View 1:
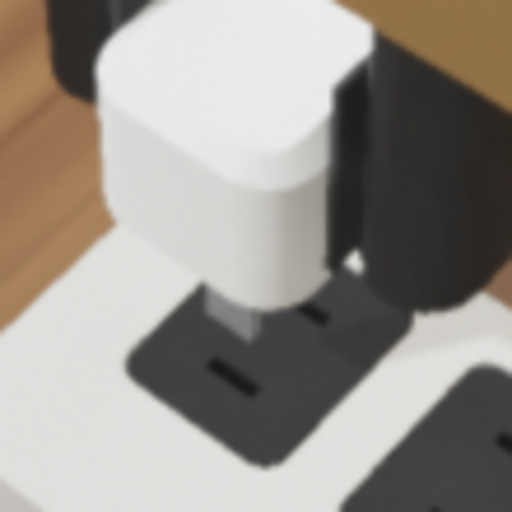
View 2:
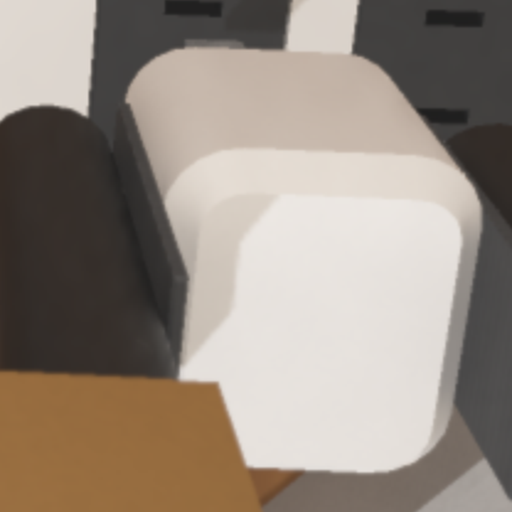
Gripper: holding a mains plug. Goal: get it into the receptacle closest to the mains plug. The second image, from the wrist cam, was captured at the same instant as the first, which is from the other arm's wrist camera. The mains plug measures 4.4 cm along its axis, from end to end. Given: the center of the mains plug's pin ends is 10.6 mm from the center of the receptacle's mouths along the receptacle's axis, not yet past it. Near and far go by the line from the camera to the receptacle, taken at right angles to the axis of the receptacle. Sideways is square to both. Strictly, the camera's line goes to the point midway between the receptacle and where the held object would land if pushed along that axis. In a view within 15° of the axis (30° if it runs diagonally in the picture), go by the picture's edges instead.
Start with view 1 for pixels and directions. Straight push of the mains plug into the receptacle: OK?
Yes. It's lined up and straight, so guide it straight in.
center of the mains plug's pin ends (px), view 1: (269, 288)
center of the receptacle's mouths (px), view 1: (269, 341)
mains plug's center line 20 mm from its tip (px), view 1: (270, 180)
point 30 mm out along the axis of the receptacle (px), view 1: (270, 183)
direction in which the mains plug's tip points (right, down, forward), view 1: [0.08, 0.63, 0.78]
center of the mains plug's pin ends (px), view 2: (206, 96)
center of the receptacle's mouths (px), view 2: (188, 57)
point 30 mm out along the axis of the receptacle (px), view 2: (246, 182)
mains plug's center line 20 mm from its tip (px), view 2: (248, 186)
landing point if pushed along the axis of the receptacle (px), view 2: (188, 57)
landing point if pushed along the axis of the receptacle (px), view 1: (268, 341)
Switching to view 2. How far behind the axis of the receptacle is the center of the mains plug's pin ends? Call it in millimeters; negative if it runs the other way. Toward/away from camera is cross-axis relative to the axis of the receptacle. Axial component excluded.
0.1
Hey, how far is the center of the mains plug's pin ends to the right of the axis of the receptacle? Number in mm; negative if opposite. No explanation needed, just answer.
0.0
